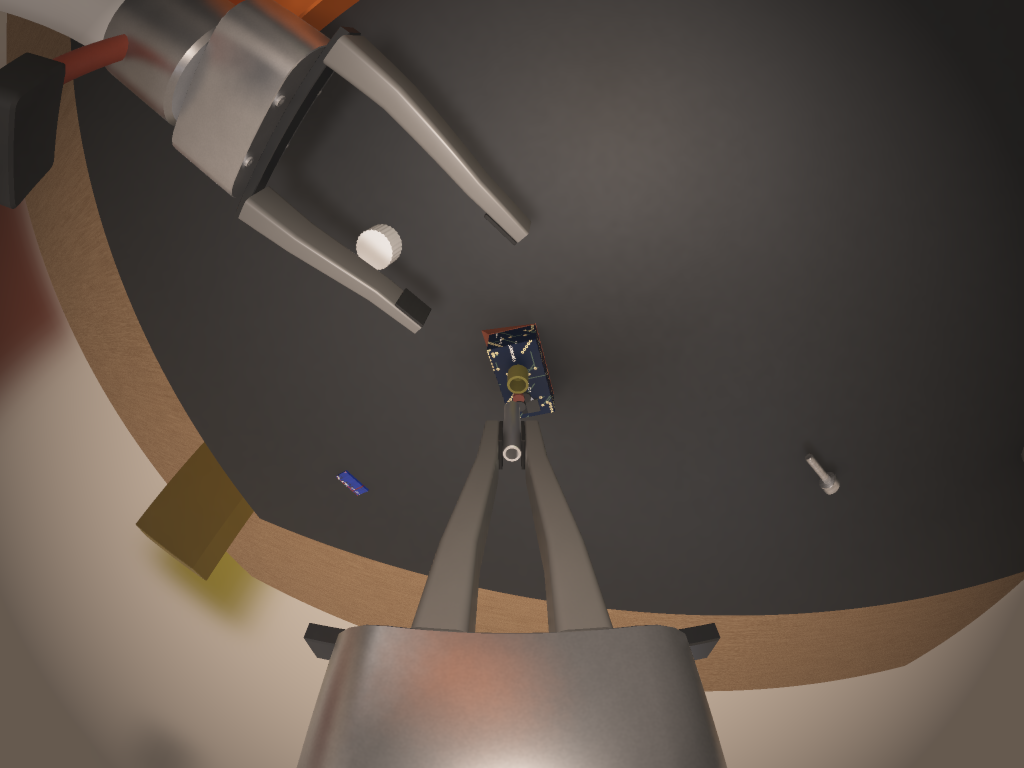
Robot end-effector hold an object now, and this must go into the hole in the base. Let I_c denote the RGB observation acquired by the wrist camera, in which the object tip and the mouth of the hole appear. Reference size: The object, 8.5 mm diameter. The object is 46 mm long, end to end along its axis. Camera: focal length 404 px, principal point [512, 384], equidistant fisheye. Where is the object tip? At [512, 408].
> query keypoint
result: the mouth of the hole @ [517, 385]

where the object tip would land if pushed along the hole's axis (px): [512, 401]
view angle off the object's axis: 27°
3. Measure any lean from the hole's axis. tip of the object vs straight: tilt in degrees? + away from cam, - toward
+11°
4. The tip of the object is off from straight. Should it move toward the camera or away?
toward
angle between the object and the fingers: 0°
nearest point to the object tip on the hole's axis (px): [517, 391]
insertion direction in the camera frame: [0.03, -0.56, 0.83]
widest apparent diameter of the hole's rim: 16 px
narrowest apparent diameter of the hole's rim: 13 px
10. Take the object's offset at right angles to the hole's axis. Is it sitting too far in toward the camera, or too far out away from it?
Too far out away from it
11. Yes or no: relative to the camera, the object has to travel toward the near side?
Yes
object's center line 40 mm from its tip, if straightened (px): [509, 460]
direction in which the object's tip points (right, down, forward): [0.00, -0.39, 0.92]
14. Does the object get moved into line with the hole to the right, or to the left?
right
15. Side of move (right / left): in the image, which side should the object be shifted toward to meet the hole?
Right
